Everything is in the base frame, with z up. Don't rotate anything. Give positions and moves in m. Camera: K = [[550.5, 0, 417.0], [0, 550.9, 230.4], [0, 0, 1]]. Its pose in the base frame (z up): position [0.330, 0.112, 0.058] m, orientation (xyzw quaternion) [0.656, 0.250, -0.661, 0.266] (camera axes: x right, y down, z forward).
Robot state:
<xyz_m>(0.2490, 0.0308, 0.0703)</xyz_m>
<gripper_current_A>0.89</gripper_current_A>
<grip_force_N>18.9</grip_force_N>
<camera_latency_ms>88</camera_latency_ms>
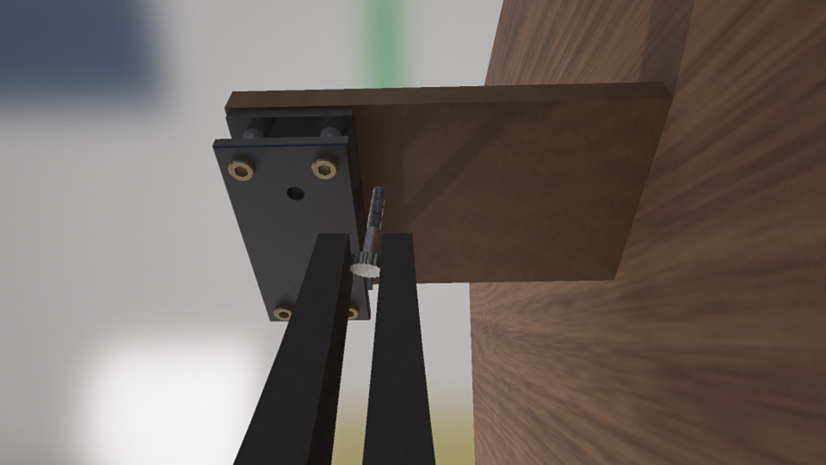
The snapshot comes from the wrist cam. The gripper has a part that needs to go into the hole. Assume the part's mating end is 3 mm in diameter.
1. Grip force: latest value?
18.9 N
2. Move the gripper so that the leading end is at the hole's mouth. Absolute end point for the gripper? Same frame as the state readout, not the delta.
(0.2451, 0.0271, 0.0904)
